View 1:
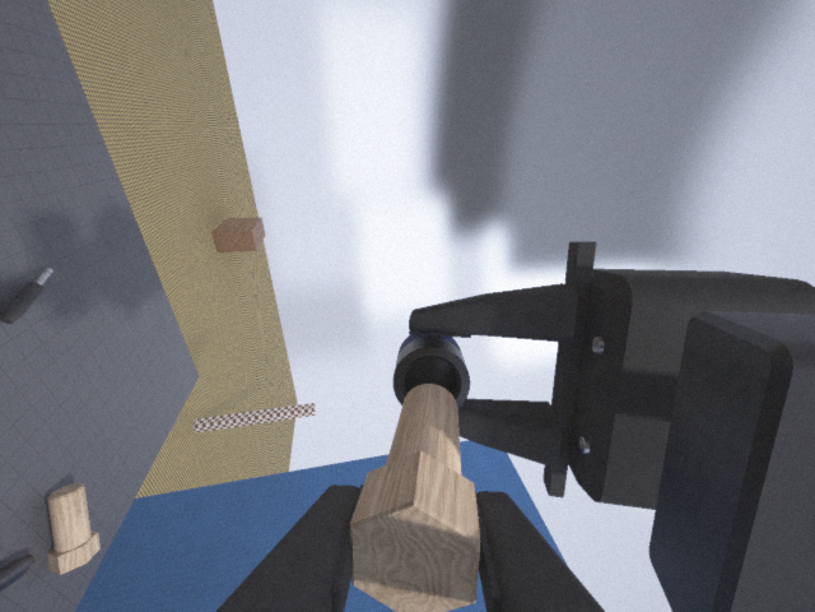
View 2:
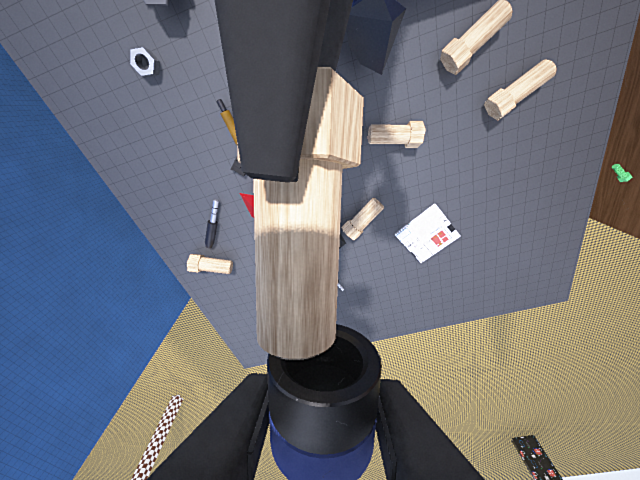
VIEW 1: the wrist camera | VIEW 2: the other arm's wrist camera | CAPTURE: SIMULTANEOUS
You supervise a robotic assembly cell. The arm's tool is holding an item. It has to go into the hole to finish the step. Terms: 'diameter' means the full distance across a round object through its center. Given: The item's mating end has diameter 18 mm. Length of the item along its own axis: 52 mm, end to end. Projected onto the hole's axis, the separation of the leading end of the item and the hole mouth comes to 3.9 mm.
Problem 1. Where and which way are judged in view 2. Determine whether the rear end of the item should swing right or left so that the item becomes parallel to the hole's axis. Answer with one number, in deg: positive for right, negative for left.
-0.5
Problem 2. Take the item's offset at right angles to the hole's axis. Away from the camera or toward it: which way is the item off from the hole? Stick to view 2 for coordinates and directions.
away
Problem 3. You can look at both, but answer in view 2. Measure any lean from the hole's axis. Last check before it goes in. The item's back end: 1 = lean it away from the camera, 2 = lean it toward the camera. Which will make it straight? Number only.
2
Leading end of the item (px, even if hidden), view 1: x=430, y=407
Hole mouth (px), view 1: x=431, y=384
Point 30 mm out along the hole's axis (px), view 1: x=435, y=438
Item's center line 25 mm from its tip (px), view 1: x=424, y=458
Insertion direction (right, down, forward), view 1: [0.05, -0.20, 0.98]
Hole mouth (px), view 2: x=324, y=354
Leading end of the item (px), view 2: x=296, y=338
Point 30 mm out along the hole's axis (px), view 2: x=327, y=229
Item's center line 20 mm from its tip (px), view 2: x=297, y=254
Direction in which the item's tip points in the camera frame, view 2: [-0.03, 0.98, 0.18]
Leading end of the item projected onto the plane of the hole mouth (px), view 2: x=296, y=352
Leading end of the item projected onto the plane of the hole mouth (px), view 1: x=429, y=401
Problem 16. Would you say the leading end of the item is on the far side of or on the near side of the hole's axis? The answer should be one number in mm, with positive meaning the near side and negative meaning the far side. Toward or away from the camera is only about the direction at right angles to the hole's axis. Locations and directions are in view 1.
-6.4
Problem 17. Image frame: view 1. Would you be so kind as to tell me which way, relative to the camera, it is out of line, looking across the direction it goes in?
Away from the camera
